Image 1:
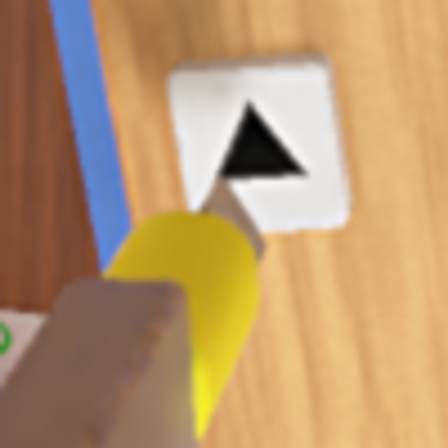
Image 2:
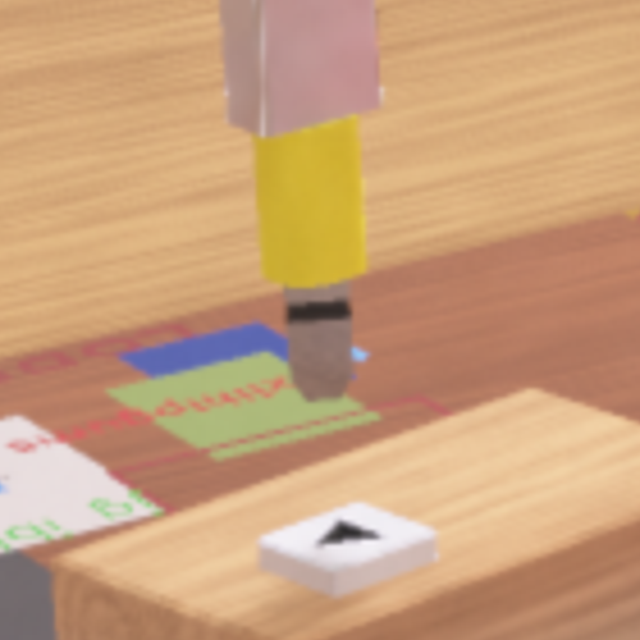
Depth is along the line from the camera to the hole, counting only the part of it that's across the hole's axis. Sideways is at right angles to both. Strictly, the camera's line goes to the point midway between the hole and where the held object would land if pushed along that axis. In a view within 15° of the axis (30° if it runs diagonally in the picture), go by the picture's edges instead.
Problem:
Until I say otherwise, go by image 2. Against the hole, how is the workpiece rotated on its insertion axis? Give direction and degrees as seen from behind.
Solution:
Clockwise 5°

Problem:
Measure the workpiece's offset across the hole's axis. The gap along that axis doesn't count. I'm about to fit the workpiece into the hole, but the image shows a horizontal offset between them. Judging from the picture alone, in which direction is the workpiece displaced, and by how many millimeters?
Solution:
Left, 1.4 mm.

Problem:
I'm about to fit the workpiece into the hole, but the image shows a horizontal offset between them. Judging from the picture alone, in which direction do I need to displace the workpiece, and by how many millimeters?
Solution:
Right, 1.4 mm.
